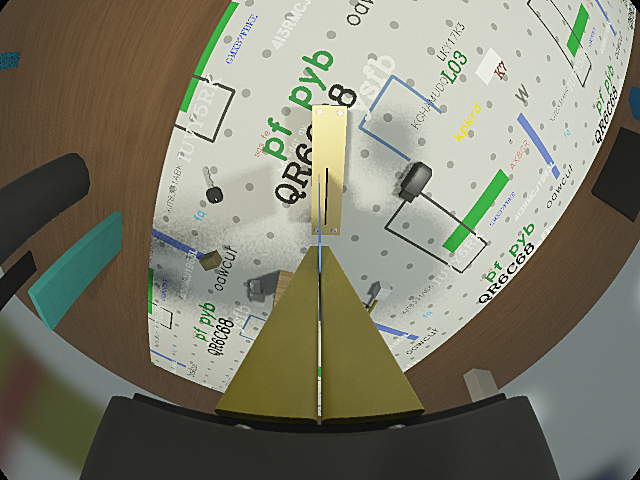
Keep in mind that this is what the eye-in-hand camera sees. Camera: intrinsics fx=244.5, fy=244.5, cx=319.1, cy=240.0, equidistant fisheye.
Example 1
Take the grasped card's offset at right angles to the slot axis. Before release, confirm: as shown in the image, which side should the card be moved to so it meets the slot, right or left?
Right
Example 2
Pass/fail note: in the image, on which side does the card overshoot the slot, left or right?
Left
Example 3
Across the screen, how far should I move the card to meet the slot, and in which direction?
6 mm to the right
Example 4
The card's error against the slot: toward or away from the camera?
Toward
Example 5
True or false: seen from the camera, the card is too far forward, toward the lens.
True
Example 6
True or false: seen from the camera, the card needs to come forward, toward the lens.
False
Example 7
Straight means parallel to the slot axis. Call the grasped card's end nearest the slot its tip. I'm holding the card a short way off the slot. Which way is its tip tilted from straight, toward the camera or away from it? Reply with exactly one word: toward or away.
toward
